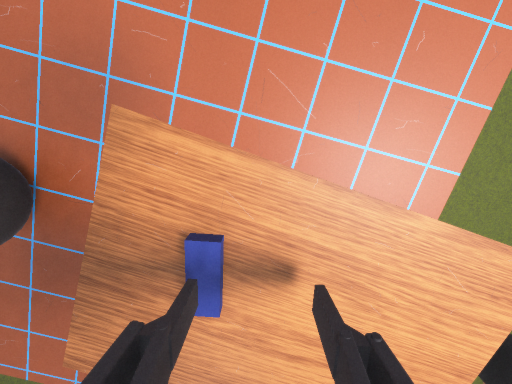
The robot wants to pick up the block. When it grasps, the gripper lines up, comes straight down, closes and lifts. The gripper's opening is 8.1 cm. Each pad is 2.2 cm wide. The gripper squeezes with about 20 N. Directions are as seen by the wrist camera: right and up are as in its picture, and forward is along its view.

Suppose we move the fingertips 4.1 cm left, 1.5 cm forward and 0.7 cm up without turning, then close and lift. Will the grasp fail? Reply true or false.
false

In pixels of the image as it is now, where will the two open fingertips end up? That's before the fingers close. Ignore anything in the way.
(149, 274) and (254, 278)

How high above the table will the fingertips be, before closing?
1.0 cm

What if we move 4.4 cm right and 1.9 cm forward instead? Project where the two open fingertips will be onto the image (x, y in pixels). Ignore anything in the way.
(260, 281) and (363, 286)
